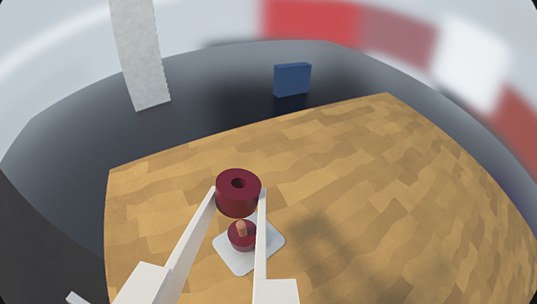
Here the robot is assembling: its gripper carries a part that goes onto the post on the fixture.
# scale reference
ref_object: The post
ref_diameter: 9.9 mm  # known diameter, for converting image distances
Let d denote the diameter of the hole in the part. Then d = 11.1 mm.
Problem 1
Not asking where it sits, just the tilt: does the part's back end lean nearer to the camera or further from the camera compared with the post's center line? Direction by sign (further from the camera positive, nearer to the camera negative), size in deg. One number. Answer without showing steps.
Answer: 6
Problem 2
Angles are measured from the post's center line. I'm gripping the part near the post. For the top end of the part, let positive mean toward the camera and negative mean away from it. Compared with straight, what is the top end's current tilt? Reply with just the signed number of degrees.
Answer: -6
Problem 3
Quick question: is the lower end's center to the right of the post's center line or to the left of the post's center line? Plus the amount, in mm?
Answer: Right, 0.3 mm
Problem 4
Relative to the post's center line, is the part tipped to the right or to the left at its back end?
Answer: Right
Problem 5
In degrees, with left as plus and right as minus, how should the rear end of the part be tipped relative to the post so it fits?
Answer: +12°
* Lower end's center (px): (236, 202)
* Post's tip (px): (240, 223)
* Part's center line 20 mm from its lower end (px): (238, 184)
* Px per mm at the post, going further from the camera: 0.9
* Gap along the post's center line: 40.5 mm
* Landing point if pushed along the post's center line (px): (240, 223)
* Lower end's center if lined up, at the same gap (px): (235, 202)
